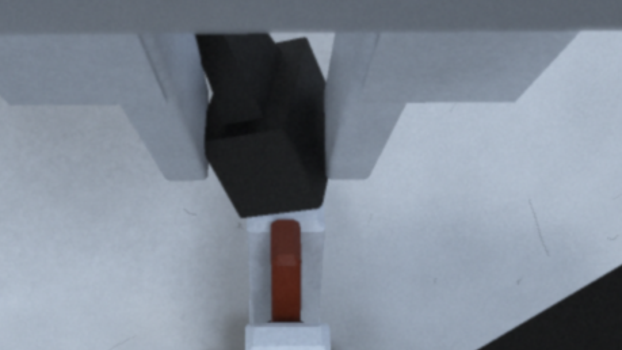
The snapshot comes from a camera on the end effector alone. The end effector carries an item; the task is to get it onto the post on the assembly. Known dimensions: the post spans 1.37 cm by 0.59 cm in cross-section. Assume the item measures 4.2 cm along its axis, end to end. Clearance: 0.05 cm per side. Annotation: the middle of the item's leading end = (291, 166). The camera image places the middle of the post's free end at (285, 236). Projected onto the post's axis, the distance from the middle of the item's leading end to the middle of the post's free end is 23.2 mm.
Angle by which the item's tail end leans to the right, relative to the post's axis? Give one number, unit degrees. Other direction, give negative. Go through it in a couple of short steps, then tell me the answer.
Leading end at (291, 166)
20 mm back along its center line: (247, 75)
If it were straight, that would be at (292, 61)
The difference has a component of 45.1 px to the left
At about 6.42 px/mm, that's 45.1 / 6.42 = 7.0 mm
Its tail end leans asin(7.0 / 20) = 20° that way, so its leading end points to the right
So: -20

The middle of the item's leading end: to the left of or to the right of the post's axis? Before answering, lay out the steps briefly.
Leading end at (291, 166), post at (285, 236)
Gap along the axis ≈ 23.2 mm
Pushed straight on, it lands at (291, 270)
Its miss has a component of 5.6 px to the right
Scale that way ≈ 5.34 px/mm
Offset = 5.6 / 5.34 = 1.0 mm
So: right

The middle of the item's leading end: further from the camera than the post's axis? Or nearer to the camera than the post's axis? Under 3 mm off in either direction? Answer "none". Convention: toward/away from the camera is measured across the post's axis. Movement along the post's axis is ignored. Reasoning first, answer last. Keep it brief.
Leading end at (291, 166), post at (285, 236)
Gap along the axis ≈ 23.2 mm
Pushed straight on, it lands at (291, 270)
Its miss has a component of 33.8 px nearer to the camera
Scale that way ≈ 3.47 px/mm
Offset = 33.8 / 3.47 = 9.7 mm
So: nearer

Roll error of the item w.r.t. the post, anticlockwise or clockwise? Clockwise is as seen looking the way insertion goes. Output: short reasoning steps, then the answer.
Across its leading end, its midline runs from (252, 172) to (333, 160)
Matched to the post, that would run from (251, 178) to (333, 153)
So it's rolled about 13° clockwise
So: clockwise

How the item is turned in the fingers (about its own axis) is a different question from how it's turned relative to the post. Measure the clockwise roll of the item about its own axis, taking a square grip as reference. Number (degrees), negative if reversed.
12

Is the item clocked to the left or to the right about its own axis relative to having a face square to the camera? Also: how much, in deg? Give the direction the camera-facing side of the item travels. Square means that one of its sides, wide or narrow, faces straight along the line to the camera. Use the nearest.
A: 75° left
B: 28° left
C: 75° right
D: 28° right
B

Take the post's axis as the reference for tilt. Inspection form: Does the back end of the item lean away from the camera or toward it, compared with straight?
The back end leans 6° toward the camera.

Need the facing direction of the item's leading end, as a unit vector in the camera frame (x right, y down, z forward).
[0.36, 0.70, 0.62]

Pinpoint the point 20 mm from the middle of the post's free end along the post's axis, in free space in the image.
(286, 149)

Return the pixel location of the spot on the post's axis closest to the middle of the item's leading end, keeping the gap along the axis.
(286, 134)
